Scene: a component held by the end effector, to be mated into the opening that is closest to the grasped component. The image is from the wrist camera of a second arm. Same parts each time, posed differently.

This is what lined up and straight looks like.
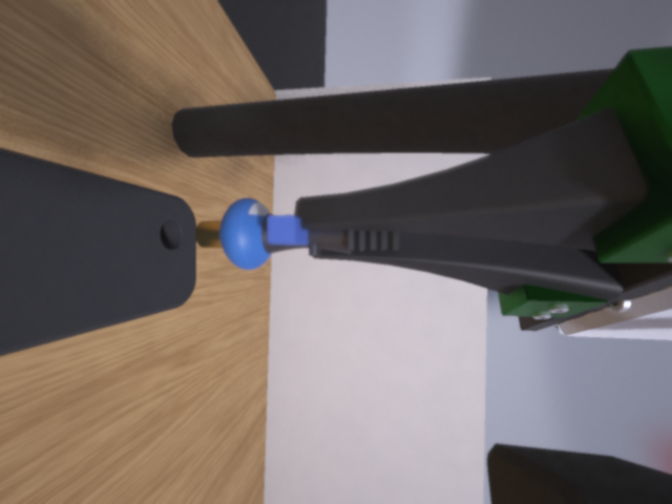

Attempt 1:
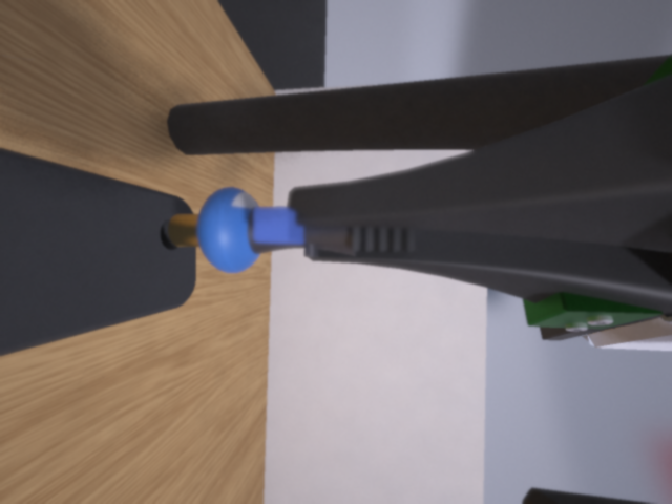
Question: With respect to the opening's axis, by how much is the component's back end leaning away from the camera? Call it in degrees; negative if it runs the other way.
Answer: 1
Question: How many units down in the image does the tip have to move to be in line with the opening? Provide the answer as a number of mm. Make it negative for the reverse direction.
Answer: 1.0
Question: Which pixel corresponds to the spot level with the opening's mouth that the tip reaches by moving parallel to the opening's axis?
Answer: x=134, y=231

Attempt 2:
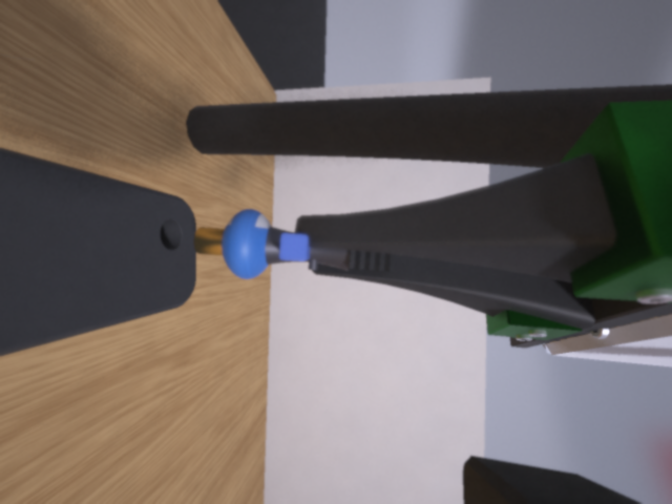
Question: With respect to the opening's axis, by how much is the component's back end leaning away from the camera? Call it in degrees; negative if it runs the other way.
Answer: 10
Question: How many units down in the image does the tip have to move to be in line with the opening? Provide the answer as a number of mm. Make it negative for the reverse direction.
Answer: -1.5
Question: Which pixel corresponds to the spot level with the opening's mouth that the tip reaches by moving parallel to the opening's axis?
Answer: x=170, y=240

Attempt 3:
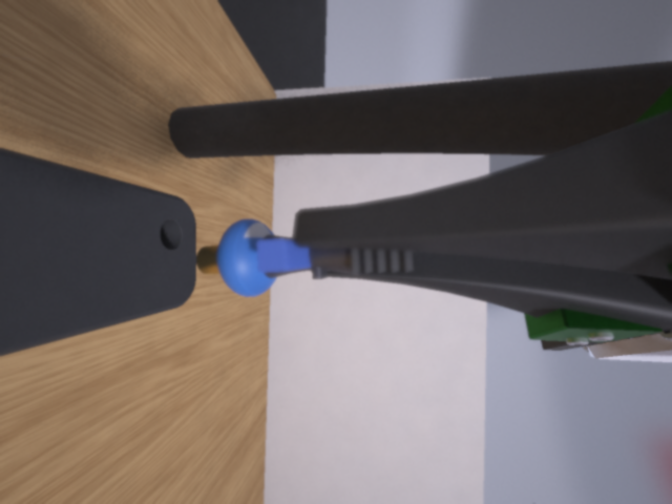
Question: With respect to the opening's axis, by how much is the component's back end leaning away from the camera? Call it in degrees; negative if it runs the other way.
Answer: -8
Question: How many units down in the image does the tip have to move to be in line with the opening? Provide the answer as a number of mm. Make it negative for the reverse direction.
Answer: -6.3
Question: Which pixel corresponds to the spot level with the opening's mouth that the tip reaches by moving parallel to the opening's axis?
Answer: x=162, y=260

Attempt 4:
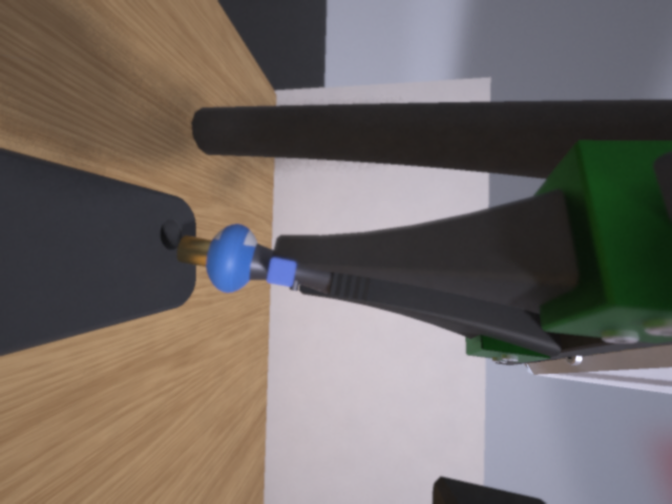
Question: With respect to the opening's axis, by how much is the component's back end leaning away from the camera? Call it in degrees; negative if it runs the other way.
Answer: 17
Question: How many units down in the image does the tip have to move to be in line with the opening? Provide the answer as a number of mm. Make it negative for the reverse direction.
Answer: -3.5
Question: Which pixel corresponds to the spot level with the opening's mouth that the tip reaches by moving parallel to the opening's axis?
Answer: x=166, y=248

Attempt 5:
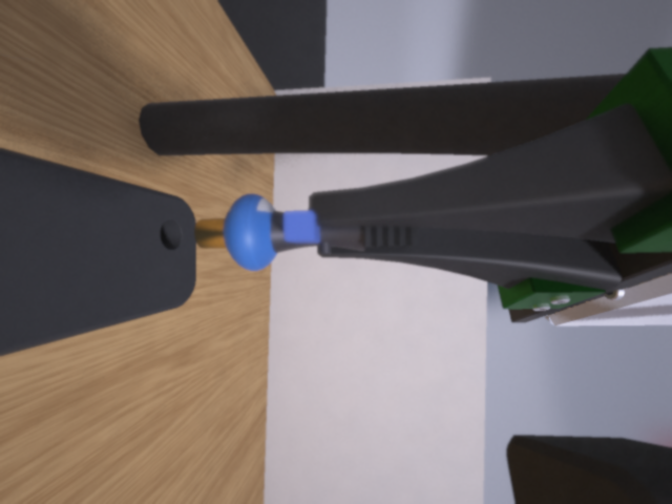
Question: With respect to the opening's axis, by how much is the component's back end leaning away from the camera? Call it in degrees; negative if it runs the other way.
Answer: 6
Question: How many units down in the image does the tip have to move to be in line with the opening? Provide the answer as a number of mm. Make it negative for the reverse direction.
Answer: 0.2
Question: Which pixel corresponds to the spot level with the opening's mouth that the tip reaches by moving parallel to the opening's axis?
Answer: x=155, y=234

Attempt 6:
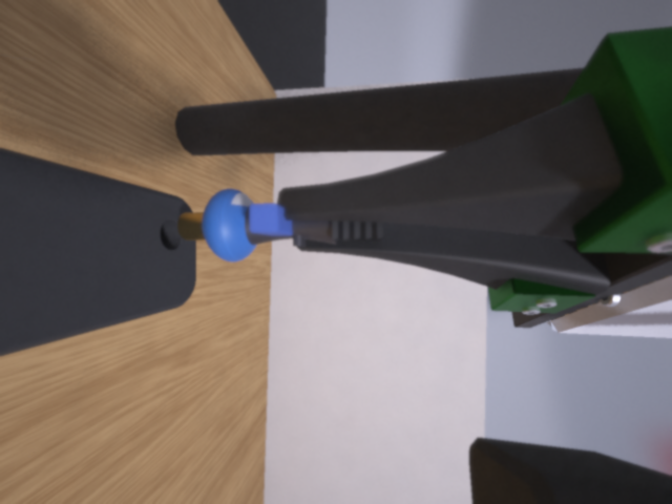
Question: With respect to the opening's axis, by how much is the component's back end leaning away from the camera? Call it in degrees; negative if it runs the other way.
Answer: 2
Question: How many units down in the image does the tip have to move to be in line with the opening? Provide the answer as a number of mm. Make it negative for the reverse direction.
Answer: 2.0
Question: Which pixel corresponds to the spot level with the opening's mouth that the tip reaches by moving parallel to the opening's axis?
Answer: x=166, y=226
